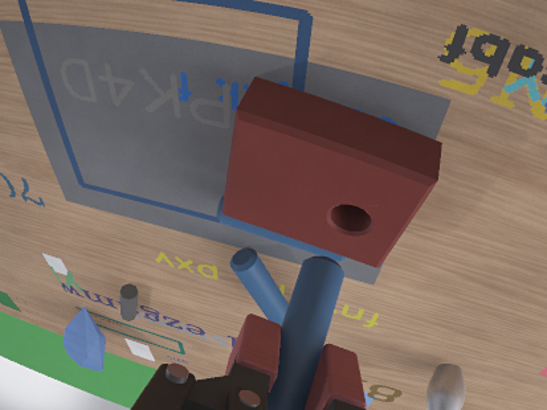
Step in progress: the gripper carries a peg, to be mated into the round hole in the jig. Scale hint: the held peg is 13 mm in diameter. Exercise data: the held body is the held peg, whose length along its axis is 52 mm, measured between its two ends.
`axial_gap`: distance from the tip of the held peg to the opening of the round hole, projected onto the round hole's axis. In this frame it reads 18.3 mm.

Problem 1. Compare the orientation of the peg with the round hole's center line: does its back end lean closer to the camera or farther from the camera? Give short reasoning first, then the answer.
Tip at (325, 263)
30 mm back along its center line: (295, 357)
If it were straight, that would be at (298, 353)
The difference has a component of 5.0 px farther from the camera
At about 1.37 px/mm, that's 5.0 / 1.37 = 3.6 mm
Its back end leans asin(3.6 / 30) = 7° that way, so its tip points closer to the camera
Answer: farther

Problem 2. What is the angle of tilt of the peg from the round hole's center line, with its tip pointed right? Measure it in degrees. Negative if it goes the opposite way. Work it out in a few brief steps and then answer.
Tip at (325, 263)
30 mm back along its center line: (295, 357)
If it were straight, that would be at (298, 353)
The difference has a component of 2.3 px left
At about 3.69 px/mm, that's 2.3 / 3.69 = 0.6 mm
Its back end leans asin(0.6 / 30) = 1° that way, so its tip points right
Answer: +1

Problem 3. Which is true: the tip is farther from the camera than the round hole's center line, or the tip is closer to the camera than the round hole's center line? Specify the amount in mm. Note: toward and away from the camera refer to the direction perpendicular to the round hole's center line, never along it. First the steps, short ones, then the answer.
Tip at (325, 263), round hole at (349, 220)
Gap along the axis ≈ 18.3 mm
Pushed straight in, it lands at (338, 217)
Its miss has a component of 0.5 px closer to the camera
Scale that way ≈ 1.95 px/mm
Offset = 0.5 / 1.95 = 0.3 mm
Answer: 0.3 mm closer

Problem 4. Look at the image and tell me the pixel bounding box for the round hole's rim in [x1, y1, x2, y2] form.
[329, 206, 370, 234]

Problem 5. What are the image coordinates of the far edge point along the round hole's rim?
(346, 232)

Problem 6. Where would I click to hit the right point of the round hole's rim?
(370, 226)

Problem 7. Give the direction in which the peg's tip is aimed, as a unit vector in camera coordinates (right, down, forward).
[0.30, -0.87, 0.39]
